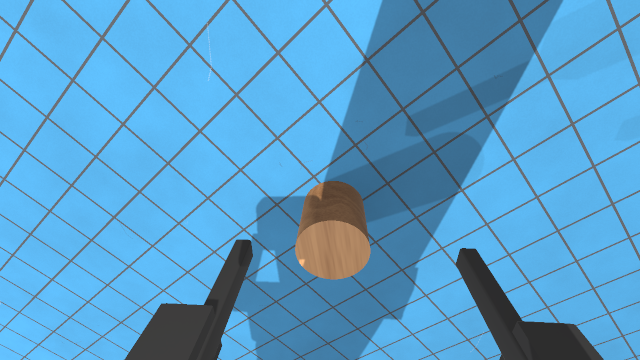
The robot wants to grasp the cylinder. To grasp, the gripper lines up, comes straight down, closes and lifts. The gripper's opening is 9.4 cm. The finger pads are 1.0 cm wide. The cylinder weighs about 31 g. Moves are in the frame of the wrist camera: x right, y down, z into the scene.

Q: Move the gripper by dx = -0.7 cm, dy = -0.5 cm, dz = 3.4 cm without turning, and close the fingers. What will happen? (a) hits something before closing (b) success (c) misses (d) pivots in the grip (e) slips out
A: b

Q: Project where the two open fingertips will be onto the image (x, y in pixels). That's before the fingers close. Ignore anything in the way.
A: [253, 225] and [415, 231]
